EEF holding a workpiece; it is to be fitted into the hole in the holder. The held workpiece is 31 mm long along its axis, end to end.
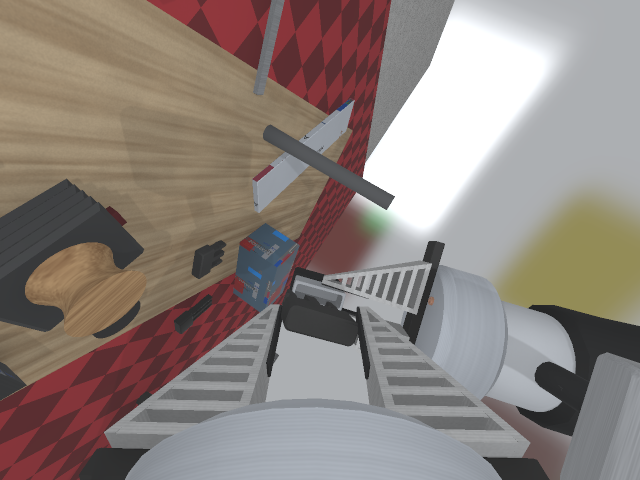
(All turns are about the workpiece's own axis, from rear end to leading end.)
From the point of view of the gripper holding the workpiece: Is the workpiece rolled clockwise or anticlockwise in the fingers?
clockwise
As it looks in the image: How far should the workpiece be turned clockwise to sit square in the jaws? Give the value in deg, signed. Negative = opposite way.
-20
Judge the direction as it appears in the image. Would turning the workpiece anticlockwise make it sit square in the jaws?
yes
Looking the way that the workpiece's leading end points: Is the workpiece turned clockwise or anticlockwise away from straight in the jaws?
clockwise
